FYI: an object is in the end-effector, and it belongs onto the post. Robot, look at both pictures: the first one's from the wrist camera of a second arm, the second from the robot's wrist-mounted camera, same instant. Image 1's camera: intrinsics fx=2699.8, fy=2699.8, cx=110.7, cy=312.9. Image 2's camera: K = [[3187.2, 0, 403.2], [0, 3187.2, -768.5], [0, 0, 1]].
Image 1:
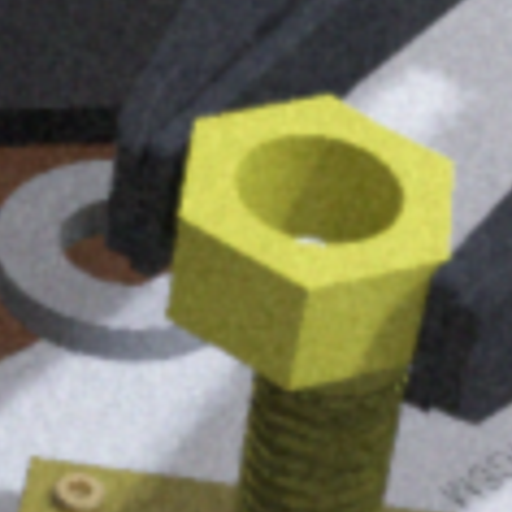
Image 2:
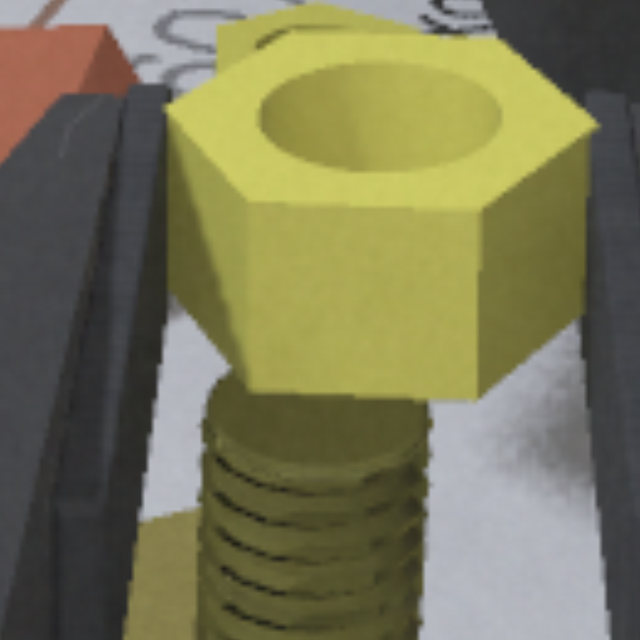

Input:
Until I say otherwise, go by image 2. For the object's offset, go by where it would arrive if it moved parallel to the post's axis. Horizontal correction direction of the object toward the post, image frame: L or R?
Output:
L
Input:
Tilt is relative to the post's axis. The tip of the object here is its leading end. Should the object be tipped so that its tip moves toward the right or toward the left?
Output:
Its tip should move toward the left.
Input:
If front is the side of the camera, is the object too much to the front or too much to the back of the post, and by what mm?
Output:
Too much to the back, 1.6 mm.
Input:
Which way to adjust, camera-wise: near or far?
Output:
Near.
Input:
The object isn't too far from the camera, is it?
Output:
Yes, it is.
